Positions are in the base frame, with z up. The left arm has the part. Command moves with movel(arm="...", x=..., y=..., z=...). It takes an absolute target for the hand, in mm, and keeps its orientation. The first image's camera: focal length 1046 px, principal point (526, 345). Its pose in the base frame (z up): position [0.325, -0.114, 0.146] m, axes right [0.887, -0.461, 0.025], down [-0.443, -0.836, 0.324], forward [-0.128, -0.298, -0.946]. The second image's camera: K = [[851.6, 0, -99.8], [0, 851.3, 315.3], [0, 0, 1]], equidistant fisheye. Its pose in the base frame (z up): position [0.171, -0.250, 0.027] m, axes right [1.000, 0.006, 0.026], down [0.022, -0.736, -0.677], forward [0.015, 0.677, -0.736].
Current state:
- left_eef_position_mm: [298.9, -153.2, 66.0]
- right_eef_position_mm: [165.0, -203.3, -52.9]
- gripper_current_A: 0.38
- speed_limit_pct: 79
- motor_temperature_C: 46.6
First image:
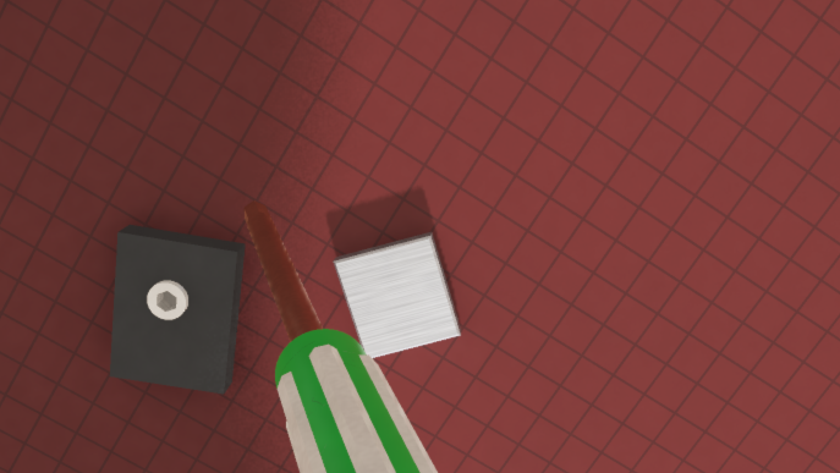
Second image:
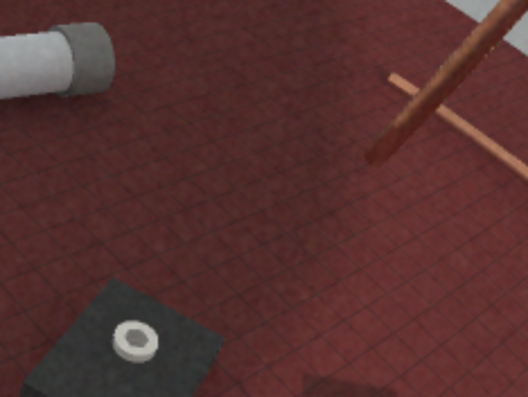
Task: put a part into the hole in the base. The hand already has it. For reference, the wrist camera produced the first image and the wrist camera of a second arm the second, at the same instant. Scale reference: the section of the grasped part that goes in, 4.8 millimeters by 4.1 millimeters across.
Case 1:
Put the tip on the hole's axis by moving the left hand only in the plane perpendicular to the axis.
movel(arm="left", x=256.2, y=-164.8, z=66.0)
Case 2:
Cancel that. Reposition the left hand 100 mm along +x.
movel(arm="left", x=398.9, y=-153.2, z=66.0)
